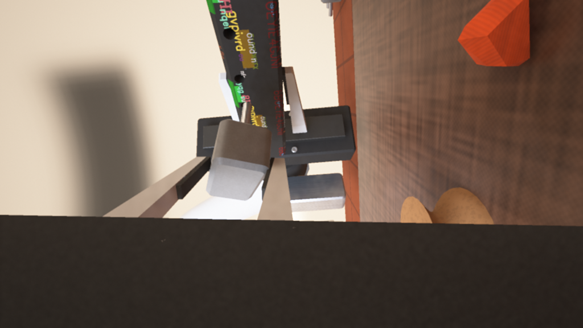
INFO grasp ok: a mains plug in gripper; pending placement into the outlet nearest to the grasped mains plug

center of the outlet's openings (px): (242, 92)
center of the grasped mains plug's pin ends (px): (243, 115)
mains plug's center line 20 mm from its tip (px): (239, 147)
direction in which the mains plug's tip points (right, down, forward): [0.02, -0.87, 0.49]
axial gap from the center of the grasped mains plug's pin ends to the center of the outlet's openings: 11.6 mm
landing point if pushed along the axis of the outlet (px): (244, 99)

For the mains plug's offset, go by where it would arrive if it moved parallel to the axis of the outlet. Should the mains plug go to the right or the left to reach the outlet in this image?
The left

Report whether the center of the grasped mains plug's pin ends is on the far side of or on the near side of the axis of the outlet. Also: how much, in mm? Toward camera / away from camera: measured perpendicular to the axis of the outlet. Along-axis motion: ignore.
far side, 4.9 mm

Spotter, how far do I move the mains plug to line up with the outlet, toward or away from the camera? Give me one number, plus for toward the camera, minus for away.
+4.9 mm

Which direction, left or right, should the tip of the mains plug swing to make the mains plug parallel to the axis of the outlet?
left

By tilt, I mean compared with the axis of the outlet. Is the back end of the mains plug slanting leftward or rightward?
It slants leftward.

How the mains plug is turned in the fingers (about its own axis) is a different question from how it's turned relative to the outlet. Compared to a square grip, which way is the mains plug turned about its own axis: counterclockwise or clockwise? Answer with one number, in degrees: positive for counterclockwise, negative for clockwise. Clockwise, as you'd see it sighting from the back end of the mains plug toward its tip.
-21.1

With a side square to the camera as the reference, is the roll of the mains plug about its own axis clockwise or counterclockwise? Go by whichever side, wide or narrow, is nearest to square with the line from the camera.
clockwise

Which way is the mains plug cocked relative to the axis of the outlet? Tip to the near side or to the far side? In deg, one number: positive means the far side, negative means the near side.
-2.7

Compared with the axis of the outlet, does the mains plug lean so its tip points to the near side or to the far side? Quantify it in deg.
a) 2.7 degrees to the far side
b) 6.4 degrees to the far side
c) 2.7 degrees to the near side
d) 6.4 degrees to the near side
c

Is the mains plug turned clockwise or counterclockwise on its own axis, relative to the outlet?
clockwise

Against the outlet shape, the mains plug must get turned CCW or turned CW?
CCW
